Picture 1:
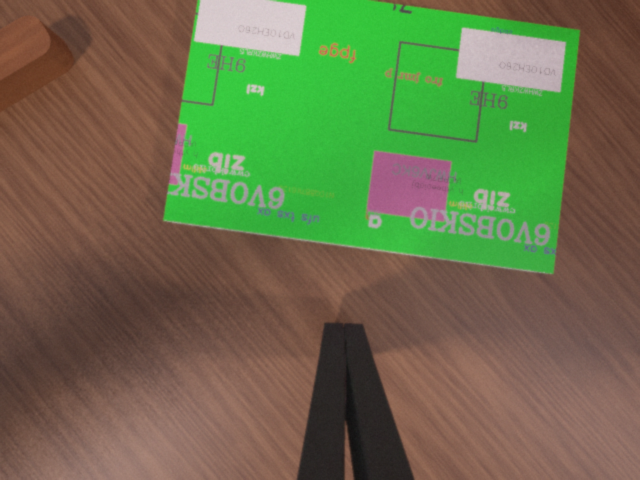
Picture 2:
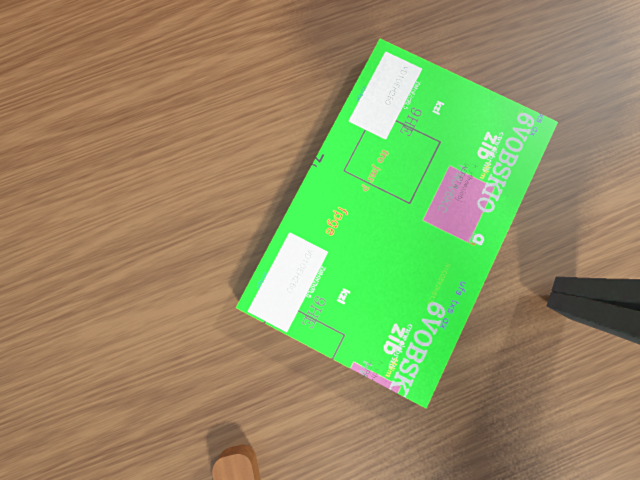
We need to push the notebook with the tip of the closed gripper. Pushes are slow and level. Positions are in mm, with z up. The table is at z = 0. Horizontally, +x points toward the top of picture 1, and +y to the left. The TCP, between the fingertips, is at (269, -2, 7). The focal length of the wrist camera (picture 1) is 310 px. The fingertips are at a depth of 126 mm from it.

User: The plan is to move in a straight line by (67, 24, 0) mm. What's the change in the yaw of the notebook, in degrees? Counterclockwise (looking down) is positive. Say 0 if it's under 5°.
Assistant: -19
